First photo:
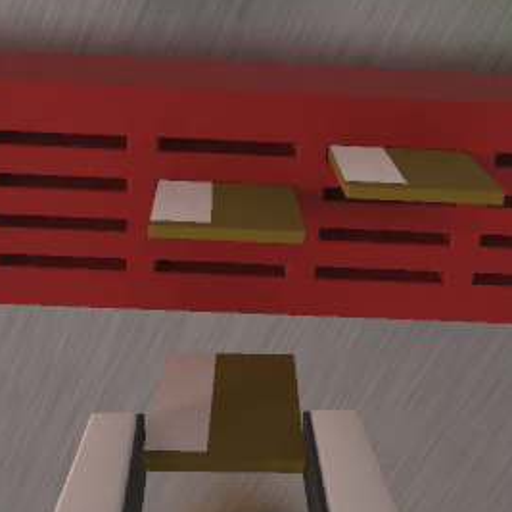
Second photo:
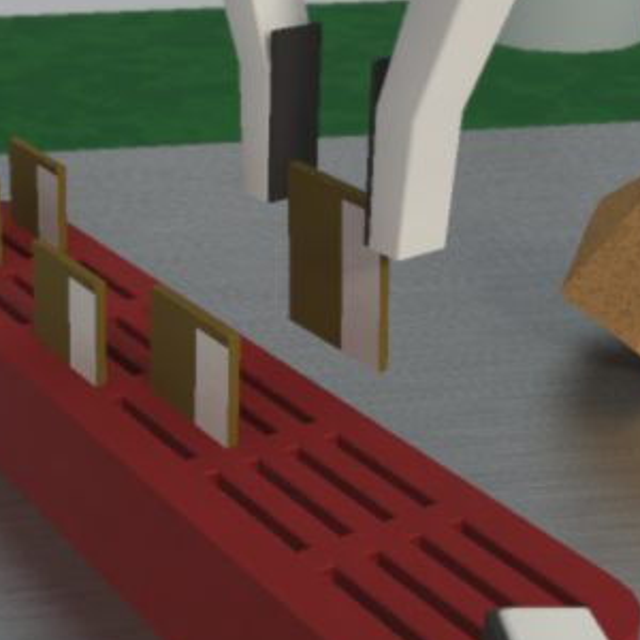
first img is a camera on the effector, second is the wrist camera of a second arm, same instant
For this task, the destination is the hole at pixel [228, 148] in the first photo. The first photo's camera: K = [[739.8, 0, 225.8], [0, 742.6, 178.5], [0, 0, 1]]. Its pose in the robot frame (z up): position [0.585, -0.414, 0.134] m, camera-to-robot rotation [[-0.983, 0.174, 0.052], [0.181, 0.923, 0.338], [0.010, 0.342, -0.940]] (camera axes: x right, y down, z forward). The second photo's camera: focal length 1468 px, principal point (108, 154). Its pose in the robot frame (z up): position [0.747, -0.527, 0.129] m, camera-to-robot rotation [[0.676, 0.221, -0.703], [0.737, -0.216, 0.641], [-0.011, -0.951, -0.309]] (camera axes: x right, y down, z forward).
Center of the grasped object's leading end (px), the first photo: (229, 358)
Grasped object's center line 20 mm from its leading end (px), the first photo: (226, 419)
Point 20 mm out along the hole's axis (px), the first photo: (229, 188)
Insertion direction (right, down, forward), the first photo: [-0.01, -0.34, 0.94]
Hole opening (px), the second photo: (152, 425)
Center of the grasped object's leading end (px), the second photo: (336, 344)
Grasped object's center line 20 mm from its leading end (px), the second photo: (337, 244)
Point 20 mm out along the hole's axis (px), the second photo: (152, 314)
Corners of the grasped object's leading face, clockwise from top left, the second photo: (289, 320), (298, 317), (387, 370), (378, 374)
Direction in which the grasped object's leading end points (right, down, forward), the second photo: [0.06, 0.92, 0.39]
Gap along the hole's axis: 4 mm
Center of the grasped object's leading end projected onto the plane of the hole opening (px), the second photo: (336, 365)
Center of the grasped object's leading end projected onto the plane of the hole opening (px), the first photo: (229, 345)
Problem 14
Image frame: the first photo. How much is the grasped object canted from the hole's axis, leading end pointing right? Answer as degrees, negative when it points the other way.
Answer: 2.4
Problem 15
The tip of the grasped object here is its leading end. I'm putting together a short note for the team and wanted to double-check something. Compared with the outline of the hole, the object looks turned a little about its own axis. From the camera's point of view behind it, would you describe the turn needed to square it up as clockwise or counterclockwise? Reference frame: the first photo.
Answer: Clockwise
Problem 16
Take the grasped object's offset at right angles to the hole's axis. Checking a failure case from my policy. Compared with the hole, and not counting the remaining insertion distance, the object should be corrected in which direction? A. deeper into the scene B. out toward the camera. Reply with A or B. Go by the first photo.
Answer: B
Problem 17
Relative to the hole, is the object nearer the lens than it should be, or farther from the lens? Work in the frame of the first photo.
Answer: Farther
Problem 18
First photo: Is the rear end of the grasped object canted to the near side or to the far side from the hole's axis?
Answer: Near side
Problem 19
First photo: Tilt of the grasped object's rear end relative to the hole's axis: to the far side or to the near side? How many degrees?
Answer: 4.9 degrees to the near side
